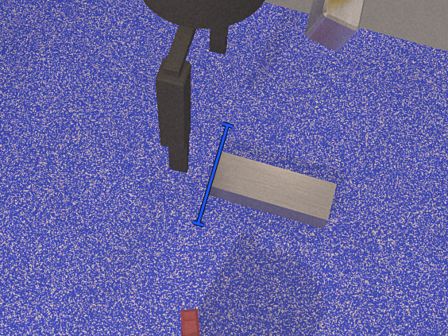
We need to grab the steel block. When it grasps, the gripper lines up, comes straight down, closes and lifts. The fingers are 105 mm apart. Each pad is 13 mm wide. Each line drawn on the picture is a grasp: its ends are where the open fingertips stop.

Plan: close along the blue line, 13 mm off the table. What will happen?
It swings in the fingers, since they grip too far from its center of mass.
